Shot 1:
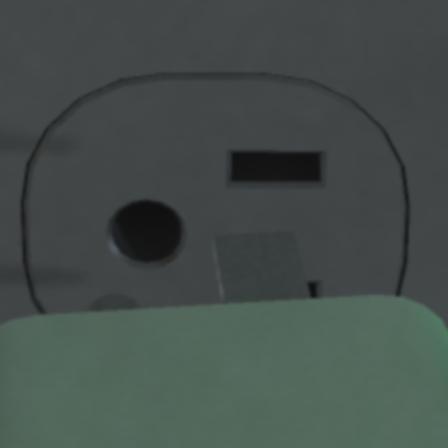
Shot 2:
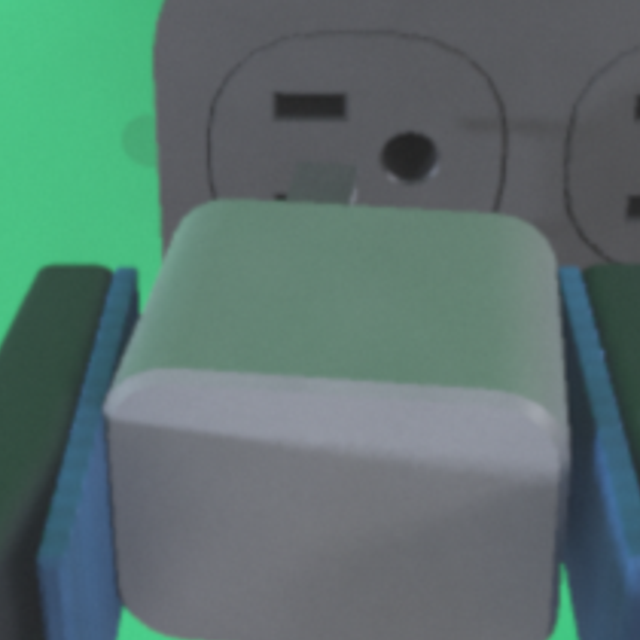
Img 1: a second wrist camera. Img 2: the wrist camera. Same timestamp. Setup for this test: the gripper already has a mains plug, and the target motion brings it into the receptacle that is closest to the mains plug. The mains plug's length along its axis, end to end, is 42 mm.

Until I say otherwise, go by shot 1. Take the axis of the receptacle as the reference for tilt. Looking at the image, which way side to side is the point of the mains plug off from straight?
Left
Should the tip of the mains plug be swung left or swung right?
It should be swung right.
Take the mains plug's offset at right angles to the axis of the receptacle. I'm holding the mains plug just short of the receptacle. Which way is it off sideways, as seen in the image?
Left.
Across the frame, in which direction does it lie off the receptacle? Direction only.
left
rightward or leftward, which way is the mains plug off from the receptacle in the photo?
leftward
